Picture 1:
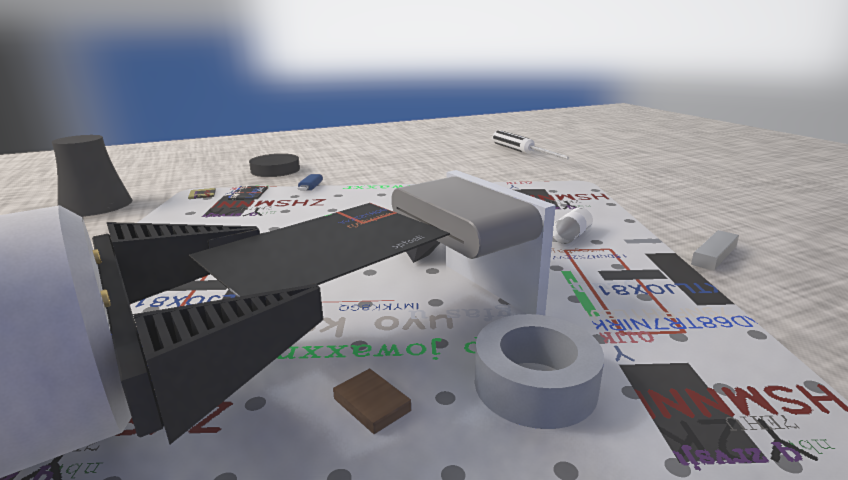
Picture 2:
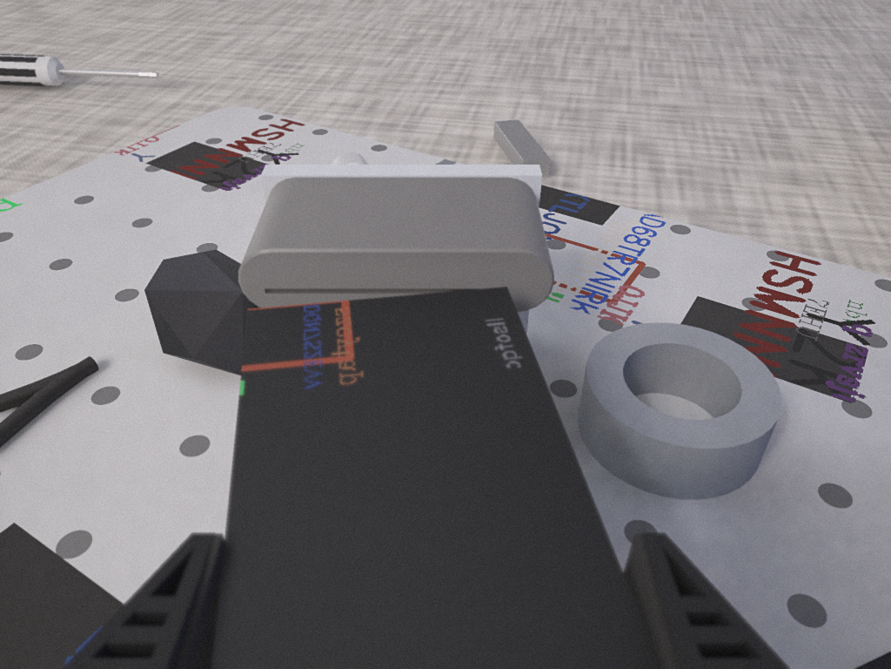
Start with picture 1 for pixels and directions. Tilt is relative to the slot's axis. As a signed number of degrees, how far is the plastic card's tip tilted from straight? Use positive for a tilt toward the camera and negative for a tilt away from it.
-8°
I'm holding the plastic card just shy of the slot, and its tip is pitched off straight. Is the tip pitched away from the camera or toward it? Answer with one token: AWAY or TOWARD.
AWAY
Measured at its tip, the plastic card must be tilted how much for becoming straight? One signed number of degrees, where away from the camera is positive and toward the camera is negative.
-8°
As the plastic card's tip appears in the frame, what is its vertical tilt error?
Tip tilted up
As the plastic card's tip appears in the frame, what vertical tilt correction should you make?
Tip tilted down
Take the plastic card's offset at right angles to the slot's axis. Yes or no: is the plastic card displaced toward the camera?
Yes
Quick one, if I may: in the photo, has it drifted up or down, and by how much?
Up, 5.0 mm
